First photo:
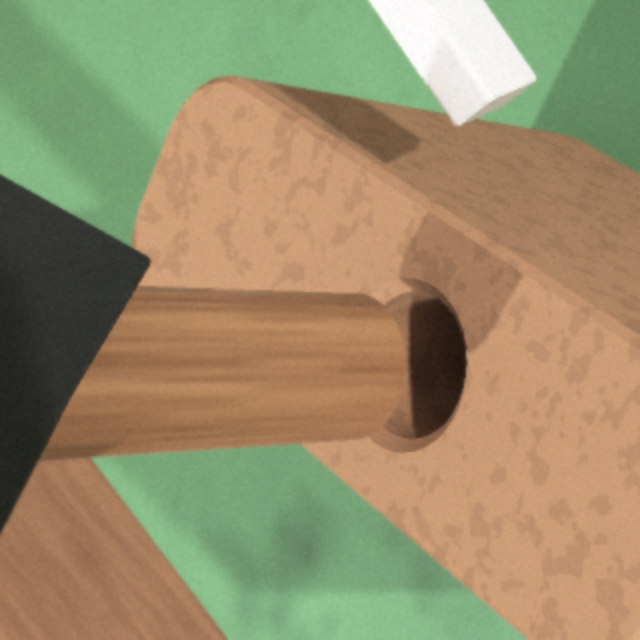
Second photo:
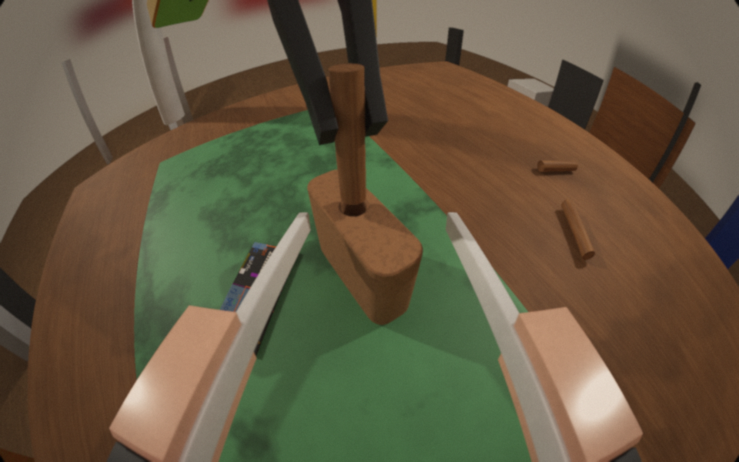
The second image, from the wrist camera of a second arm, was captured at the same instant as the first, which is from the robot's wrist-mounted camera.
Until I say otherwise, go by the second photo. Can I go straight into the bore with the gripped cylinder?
Yes. It's lined up and straight, so guide it straight in.
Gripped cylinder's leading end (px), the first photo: (352, 365)
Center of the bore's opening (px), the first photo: (403, 364)
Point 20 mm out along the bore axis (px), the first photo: (228, 365)
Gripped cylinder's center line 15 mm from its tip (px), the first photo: (216, 368)
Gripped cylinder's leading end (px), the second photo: (353, 196)
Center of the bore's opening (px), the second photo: (353, 205)
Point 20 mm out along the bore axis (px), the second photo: (351, 173)
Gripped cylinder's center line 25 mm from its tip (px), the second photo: (350, 151)
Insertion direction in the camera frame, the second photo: [0.01, 0.65, 0.76]
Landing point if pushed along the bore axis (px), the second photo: (353, 205)
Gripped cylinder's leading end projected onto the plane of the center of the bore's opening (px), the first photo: (403, 365)
